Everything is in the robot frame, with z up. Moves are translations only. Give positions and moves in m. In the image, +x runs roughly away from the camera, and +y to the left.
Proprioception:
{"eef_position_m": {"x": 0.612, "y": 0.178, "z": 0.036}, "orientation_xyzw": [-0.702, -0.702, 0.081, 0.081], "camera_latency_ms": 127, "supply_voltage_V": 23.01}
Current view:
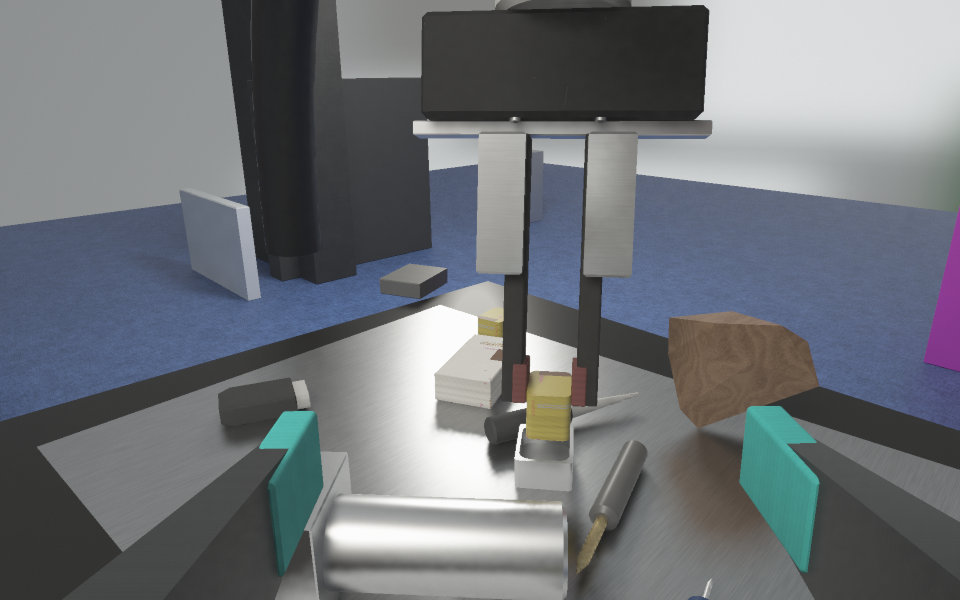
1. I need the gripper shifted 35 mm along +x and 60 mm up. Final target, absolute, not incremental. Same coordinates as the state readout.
{"x": 0.647, "y": 0.178, "z": 0.096}
